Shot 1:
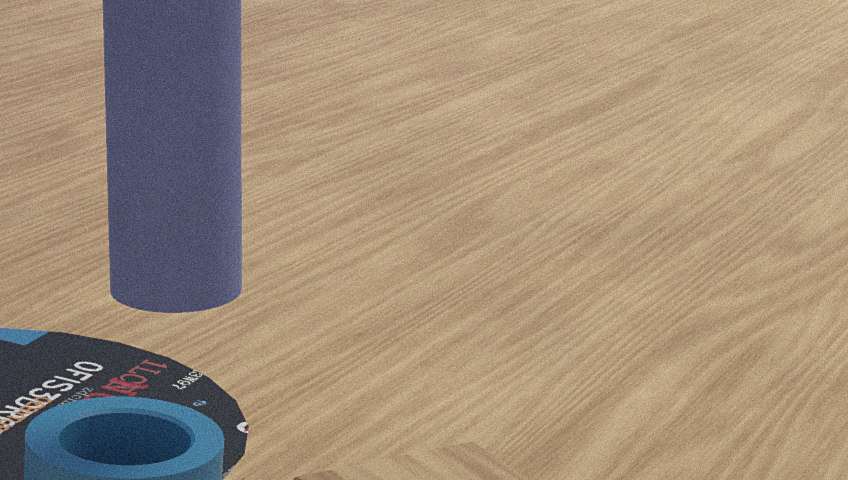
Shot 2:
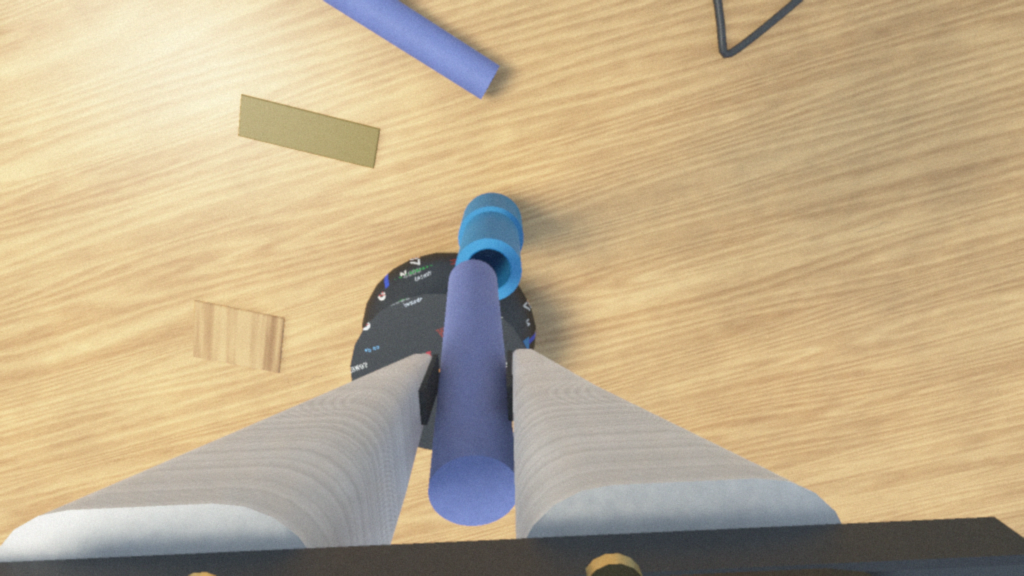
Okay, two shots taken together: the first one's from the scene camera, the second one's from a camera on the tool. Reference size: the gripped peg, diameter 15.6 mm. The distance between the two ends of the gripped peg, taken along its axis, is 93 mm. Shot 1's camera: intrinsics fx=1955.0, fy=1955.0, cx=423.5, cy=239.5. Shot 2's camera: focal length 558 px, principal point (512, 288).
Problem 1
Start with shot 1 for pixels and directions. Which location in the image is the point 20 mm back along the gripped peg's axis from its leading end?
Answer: (173, 127)
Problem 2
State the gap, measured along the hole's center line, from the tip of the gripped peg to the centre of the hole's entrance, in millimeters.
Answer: 18.8
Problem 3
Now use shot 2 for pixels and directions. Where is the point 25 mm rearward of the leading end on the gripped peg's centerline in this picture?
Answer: (473, 316)
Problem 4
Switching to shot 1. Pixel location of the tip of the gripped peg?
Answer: (176, 289)
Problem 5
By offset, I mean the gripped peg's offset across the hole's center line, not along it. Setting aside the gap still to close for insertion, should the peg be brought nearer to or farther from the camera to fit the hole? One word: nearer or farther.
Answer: nearer
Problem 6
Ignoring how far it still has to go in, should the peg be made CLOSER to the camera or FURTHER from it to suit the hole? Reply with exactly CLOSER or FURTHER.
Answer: CLOSER
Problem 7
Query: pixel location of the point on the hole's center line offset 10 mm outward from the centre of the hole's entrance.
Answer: (128, 358)
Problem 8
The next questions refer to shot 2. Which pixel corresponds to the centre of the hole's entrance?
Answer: (488, 270)
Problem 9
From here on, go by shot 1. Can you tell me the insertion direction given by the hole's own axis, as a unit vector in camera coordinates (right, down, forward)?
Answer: [-0.09, 0.95, 0.31]
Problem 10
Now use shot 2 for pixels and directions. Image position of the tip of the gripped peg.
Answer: (473, 282)
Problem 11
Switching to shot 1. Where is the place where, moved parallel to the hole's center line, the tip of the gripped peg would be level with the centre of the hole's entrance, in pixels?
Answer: (168, 433)
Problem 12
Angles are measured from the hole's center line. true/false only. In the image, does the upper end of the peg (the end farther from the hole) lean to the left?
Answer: true
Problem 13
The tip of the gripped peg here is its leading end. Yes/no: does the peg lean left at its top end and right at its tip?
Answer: yes
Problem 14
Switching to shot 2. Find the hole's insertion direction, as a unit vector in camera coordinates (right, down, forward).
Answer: [-0.01, -0.36, 0.93]
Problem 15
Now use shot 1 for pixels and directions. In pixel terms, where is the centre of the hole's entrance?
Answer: (125, 435)
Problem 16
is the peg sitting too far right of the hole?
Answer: yes
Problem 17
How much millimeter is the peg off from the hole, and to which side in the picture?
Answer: 5.2 mm to the right
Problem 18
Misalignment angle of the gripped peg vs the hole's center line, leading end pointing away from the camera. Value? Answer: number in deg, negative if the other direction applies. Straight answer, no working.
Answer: 0
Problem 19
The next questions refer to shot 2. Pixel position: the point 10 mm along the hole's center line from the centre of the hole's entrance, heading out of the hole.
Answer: (487, 280)
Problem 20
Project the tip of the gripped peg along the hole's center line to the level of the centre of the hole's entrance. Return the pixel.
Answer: (475, 263)
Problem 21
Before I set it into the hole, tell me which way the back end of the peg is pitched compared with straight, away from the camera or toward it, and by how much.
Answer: Away from the camera by 2°
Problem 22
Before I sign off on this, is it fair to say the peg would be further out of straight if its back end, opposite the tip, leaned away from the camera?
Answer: Yes
